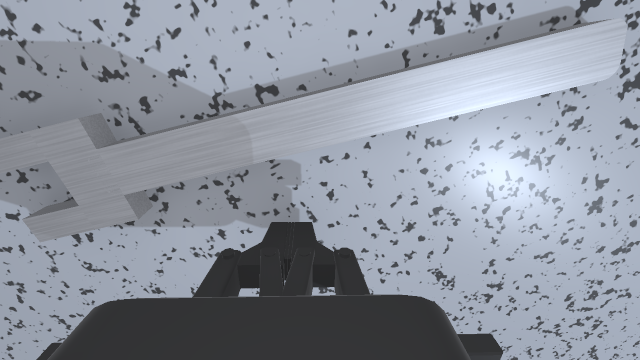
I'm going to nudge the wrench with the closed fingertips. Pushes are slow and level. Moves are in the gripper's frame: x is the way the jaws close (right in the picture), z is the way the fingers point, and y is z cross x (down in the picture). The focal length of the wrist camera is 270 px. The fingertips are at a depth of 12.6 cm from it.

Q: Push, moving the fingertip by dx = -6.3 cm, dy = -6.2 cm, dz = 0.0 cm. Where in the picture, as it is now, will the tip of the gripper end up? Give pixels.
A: (115, 91)

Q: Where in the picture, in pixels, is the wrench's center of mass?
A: (266, 131)

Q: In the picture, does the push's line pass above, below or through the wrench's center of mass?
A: Below it

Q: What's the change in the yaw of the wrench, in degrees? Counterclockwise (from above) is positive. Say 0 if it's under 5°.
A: -18
